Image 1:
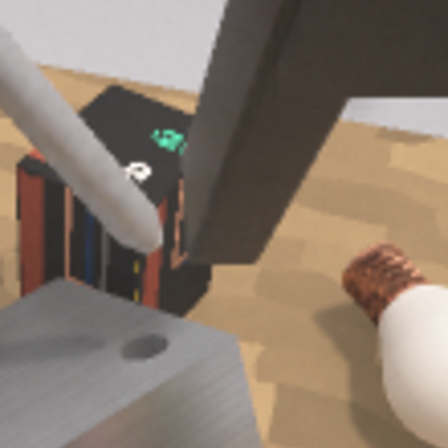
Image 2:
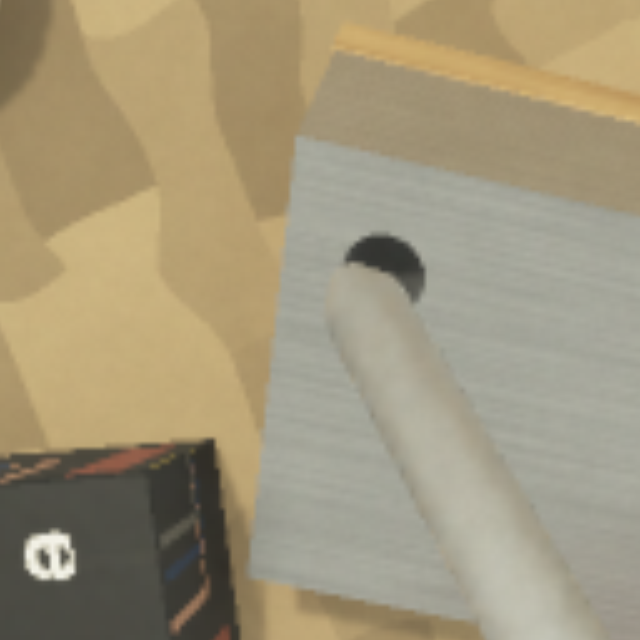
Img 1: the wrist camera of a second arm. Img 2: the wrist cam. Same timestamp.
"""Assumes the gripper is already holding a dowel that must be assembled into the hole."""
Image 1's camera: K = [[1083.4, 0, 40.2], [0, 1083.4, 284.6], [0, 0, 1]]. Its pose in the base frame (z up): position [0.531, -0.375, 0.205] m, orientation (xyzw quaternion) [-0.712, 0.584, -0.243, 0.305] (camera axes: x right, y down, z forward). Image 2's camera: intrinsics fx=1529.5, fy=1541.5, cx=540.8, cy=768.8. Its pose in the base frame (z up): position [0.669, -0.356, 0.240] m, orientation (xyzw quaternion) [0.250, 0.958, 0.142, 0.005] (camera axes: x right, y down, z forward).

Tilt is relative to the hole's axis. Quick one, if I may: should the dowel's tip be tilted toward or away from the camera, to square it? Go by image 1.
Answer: Toward

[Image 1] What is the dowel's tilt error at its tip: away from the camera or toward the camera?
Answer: The tip is off by 11° away from the camera.

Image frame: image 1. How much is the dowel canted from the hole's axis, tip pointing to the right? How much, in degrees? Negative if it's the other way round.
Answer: 22

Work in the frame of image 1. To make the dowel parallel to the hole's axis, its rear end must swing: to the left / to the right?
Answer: right

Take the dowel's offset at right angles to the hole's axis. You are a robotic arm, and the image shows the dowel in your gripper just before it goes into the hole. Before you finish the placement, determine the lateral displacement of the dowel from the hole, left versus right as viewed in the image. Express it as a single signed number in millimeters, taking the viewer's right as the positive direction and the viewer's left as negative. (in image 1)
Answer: +6.4 mm

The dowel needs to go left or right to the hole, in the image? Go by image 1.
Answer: Left

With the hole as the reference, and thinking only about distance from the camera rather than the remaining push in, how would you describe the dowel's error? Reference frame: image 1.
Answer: Closer to the camera than the target

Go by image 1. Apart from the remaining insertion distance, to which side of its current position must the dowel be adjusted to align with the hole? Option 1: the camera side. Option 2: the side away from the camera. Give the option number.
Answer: 2

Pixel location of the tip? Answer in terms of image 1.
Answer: [153, 244]

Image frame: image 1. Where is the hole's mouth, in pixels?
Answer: [144, 347]

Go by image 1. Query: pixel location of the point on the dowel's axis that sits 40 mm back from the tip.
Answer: [14, 82]

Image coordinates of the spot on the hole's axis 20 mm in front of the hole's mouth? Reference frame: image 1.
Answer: [118, 254]

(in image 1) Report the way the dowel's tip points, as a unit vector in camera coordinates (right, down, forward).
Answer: [0.61, 0.63, 0.48]

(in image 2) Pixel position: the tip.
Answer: [350, 283]

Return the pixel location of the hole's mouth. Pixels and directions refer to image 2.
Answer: [383, 275]

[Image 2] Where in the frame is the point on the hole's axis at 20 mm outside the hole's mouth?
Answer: [362, 352]

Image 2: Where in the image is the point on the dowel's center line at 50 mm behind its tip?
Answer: [526, 602]

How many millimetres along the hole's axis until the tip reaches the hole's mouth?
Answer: 22.6 mm

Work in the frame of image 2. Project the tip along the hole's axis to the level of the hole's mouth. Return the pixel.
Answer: [376, 200]

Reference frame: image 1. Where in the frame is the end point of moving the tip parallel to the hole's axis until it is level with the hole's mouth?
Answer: [180, 353]
